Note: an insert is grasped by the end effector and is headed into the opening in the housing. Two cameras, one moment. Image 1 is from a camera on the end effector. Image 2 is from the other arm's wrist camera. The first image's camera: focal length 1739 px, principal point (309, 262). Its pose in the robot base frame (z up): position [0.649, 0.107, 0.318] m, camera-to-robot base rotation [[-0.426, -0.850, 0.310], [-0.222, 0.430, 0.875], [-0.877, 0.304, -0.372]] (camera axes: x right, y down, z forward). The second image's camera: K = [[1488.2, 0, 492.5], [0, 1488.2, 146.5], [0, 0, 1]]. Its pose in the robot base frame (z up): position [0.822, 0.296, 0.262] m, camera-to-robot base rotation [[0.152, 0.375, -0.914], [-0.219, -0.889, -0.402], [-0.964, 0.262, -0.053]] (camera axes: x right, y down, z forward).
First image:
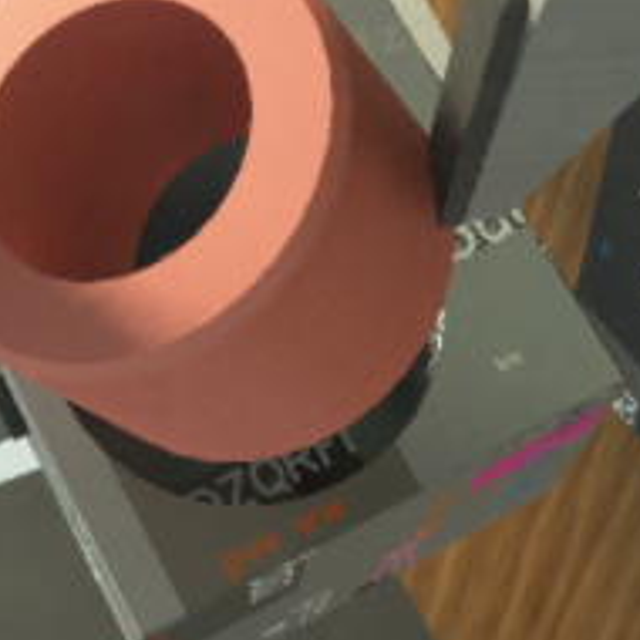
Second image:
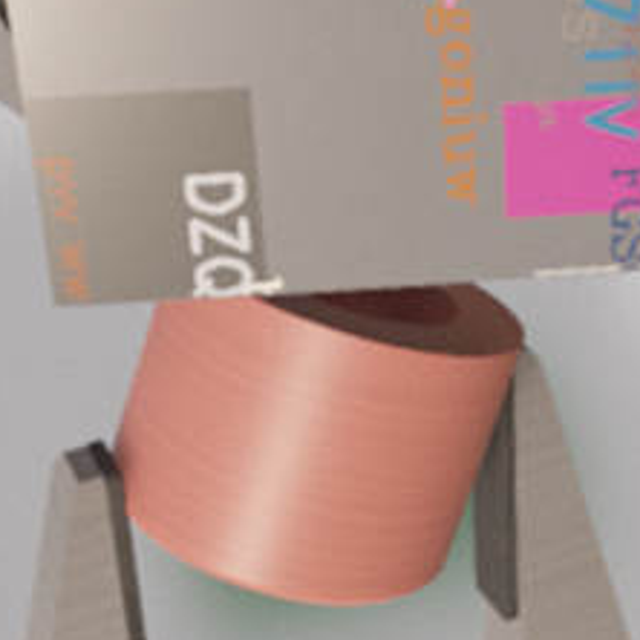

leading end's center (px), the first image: (251, 253)
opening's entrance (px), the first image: (245, 311)
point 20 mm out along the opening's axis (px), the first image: (247, 224)
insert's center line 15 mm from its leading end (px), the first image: (172, 187)
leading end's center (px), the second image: (355, 278)
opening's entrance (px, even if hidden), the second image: (342, 148)
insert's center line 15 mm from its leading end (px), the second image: (308, 420)
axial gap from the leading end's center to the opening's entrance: 14 mm
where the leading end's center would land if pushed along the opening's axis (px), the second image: (346, 147)
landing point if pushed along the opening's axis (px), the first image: (249, 309)
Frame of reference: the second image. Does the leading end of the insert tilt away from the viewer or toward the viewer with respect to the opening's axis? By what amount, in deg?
10° away
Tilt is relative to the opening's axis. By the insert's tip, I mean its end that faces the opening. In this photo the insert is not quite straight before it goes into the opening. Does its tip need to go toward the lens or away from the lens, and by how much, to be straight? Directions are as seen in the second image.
Toward the lens, 10°
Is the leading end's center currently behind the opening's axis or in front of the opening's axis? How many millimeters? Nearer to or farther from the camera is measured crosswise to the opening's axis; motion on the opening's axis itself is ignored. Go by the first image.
0 mm
